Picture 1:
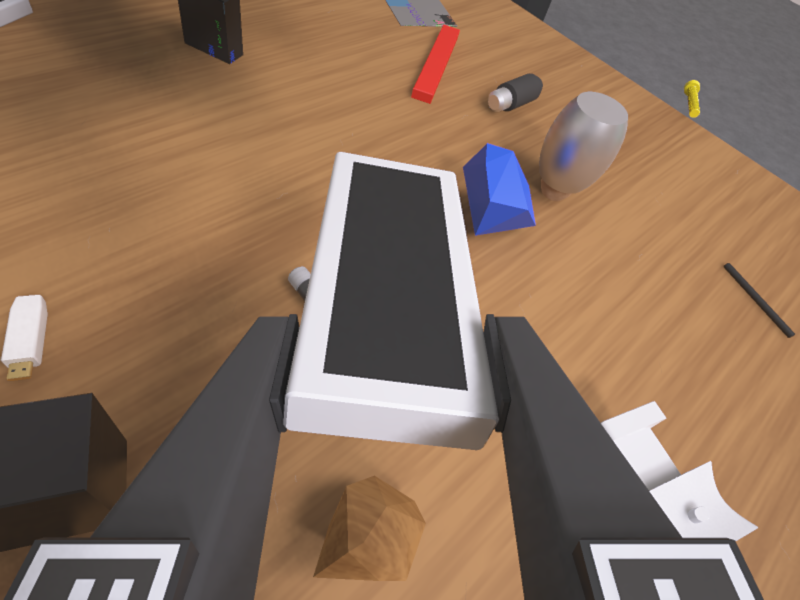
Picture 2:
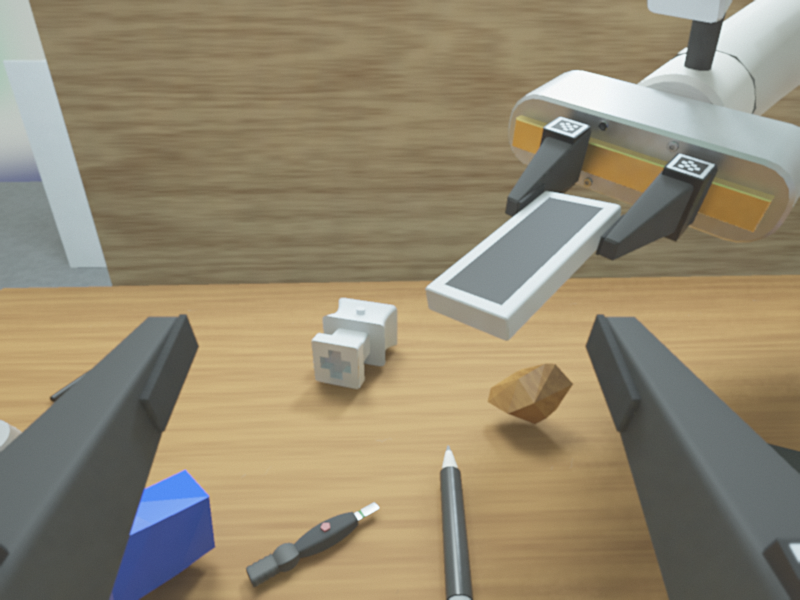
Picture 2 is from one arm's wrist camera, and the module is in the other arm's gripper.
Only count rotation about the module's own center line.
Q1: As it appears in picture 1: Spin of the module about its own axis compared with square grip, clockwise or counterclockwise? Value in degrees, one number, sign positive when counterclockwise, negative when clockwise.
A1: -11

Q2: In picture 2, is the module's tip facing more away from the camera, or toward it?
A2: Toward

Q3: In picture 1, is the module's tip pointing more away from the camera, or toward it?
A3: Away

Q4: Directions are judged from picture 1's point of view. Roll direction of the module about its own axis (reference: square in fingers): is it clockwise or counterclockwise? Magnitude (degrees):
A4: Clockwise, 11°
